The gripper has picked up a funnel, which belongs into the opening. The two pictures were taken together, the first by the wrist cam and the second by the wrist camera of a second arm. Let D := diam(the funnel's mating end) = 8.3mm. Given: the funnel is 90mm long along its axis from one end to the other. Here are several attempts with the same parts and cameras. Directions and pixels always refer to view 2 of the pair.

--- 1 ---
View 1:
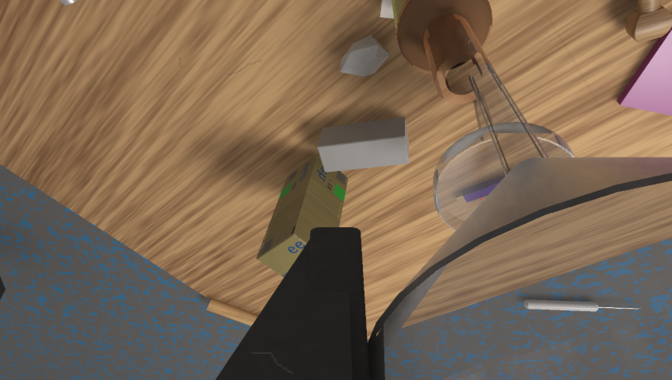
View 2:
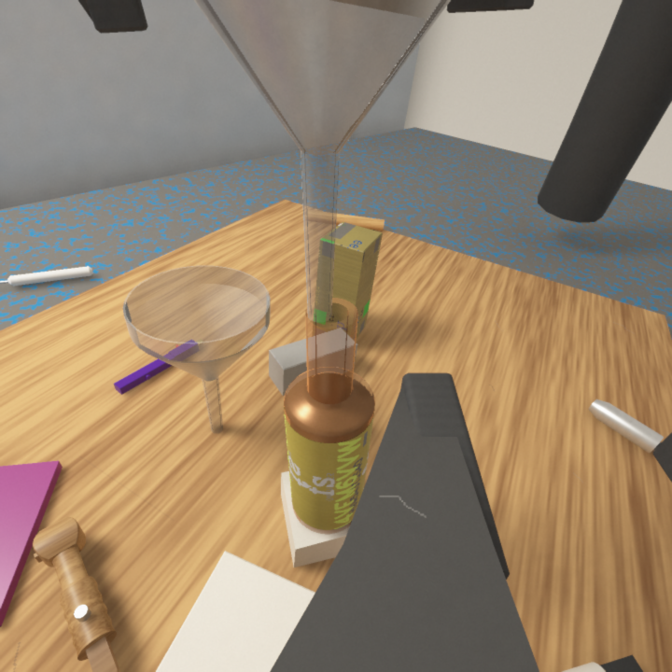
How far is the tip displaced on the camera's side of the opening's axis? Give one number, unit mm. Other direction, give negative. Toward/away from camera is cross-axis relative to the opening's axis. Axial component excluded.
2.8

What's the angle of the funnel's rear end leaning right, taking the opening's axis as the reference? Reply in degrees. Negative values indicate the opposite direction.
0
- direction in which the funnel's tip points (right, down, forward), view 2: [-0.03, 0.77, 0.64]

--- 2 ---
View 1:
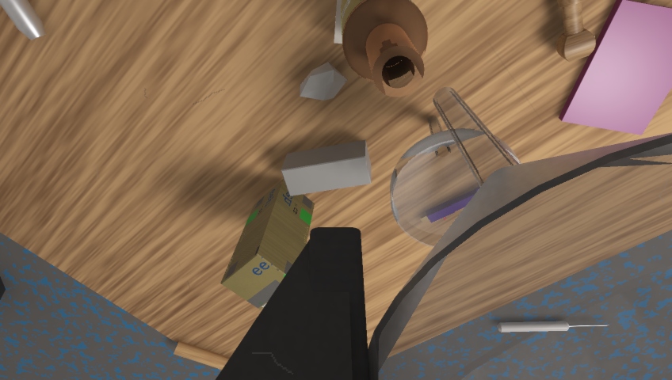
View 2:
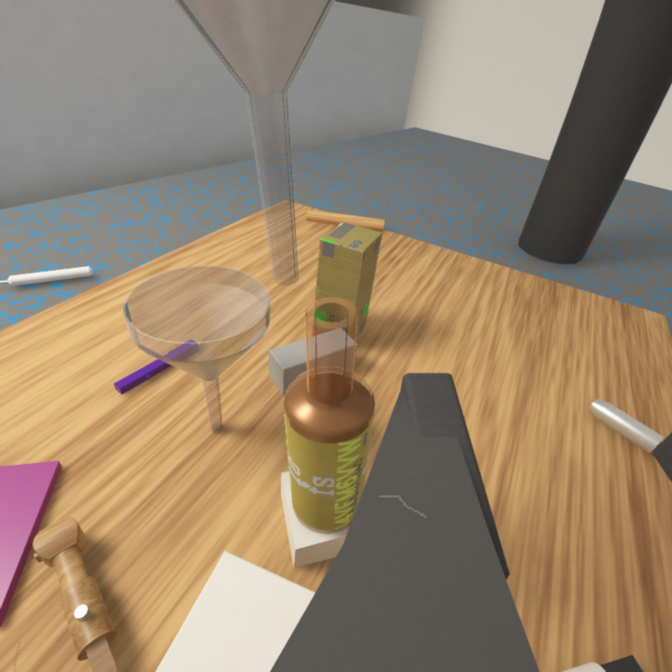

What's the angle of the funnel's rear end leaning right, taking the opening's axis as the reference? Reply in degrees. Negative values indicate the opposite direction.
-2
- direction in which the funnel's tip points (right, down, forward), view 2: [0.01, 0.77, 0.64]

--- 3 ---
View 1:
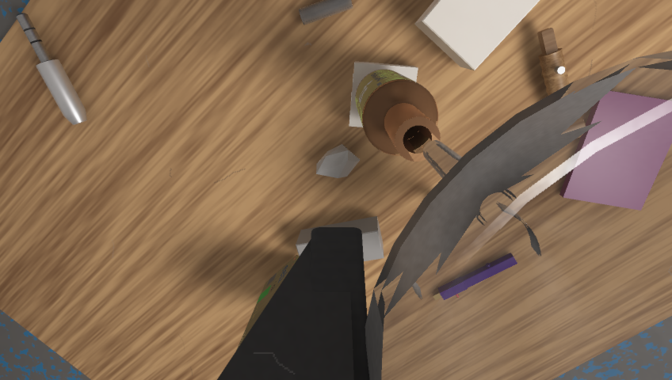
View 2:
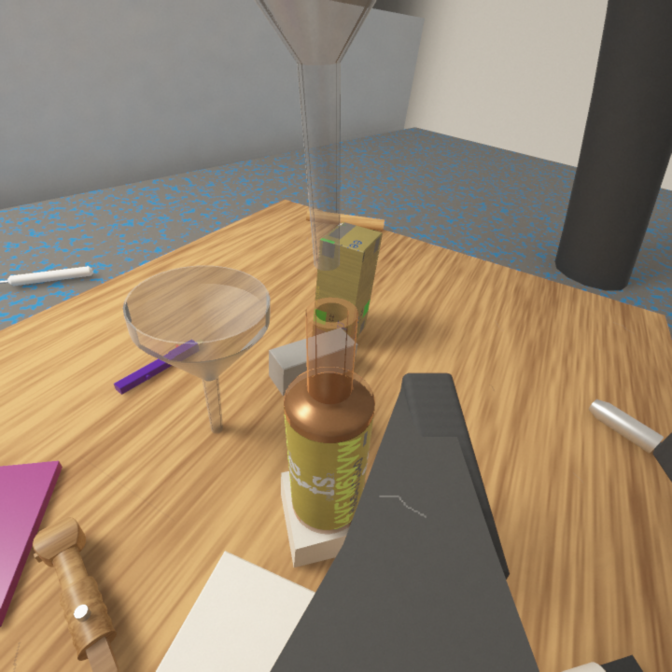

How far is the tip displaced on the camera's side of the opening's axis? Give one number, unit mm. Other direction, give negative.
0.9

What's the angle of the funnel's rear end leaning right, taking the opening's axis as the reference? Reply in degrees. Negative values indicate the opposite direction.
-3
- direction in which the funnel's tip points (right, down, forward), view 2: [0.02, 0.76, 0.65]
